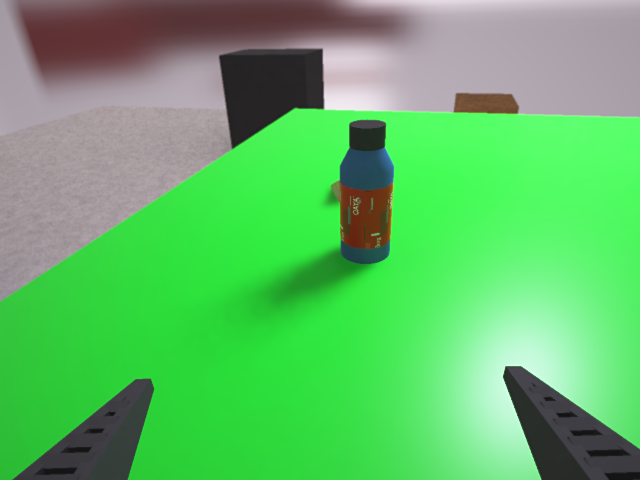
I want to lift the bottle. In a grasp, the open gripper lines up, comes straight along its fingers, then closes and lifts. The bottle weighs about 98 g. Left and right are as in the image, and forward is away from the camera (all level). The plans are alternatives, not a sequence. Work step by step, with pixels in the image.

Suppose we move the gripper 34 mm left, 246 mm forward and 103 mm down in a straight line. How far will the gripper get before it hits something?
Path of the gripper's tip: (327, 377) to (289, 247)
Height above the table: 103 mm to 0 mm
After 163 mm, the body of the gripper hits the table at (295, 383).
Answer: About 163 mm

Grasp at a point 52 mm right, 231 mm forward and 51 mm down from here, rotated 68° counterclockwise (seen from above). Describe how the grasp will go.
Open fingertips: (373, 223) and (400, 178)
Their height above the table: 52 mm
Way in: clear.
The fingers overlap it by 3 mm from their tips.
They meet a corner or a slope.
That's too steep for friction to hold.
Answer: It slips out as the fingers close.

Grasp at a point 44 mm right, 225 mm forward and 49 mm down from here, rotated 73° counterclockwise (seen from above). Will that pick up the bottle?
Open fingertips: (370, 226) and (388, 179)
Their height above the table: 54 mm
Way in: clear.
The fingers overlap it by 9 mm from their tips.
They meet a corner or a slope.
That's too steep for friction to hold.
Answer: No
